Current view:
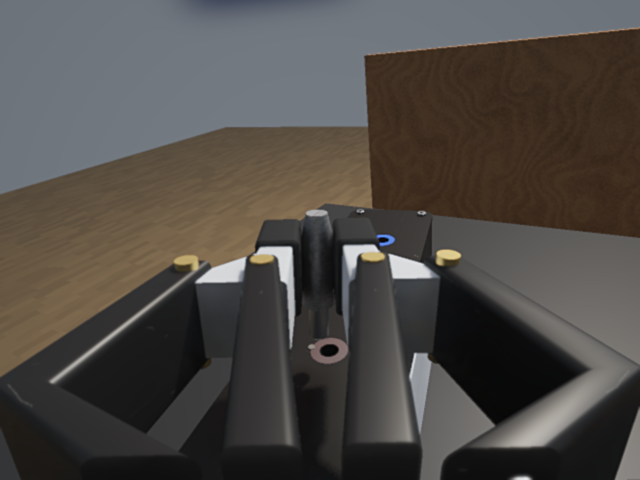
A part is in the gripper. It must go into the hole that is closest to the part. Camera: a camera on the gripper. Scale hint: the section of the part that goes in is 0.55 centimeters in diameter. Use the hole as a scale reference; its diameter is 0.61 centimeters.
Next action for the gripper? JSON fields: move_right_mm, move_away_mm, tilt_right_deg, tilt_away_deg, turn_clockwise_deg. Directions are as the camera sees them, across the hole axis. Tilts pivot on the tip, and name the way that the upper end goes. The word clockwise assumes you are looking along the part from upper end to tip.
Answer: {"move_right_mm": 2.5, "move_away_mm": 4.1, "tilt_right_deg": -5, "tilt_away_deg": -4, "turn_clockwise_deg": 0}
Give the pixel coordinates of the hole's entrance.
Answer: [329, 350]
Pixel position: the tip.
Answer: [319, 336]
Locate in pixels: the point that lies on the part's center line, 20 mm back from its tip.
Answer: [317, 274]
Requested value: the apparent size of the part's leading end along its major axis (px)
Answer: 13
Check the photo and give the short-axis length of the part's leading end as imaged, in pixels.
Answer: 8
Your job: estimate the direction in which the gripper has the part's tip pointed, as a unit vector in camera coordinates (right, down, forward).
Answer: [0.02, 0.93, 0.36]
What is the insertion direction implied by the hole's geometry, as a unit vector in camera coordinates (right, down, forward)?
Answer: [0.10, 0.90, 0.42]
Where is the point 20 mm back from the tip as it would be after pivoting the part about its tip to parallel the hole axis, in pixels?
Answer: [311, 277]
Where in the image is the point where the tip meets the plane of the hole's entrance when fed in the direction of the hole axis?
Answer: [322, 360]
